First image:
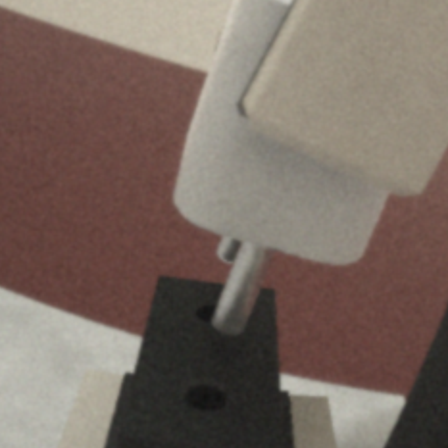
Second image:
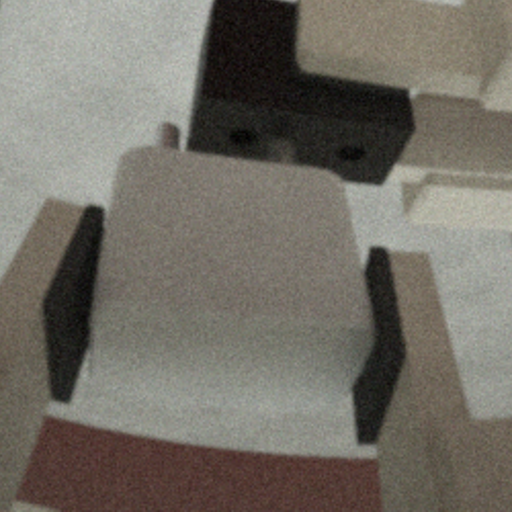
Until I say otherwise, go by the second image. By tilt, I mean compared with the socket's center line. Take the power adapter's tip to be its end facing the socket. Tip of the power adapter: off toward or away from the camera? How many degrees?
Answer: Away, 11°

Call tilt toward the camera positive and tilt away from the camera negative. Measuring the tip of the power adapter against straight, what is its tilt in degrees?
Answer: -11°

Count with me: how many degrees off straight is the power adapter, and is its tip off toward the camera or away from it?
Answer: 11 degrees, away from the camera.

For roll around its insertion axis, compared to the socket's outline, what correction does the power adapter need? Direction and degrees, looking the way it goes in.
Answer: Clockwise 2°

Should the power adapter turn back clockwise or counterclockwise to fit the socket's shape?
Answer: clockwise

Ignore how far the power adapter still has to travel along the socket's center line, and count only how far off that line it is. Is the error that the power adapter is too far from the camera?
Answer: No

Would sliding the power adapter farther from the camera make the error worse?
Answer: No

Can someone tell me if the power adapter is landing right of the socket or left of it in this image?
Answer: It's landing left of it.

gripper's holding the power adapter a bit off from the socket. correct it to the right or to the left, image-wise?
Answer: to the right

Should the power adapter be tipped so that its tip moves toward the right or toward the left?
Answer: Its tip should move toward the right.

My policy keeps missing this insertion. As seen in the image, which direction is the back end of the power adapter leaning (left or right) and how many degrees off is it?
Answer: Right, 4 degrees

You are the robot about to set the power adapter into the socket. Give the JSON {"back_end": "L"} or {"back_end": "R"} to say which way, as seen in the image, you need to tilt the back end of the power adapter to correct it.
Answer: {"back_end": "L"}

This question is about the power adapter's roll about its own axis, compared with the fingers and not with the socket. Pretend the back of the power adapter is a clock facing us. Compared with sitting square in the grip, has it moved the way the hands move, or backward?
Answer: It has moved the way the hands move, 5°.
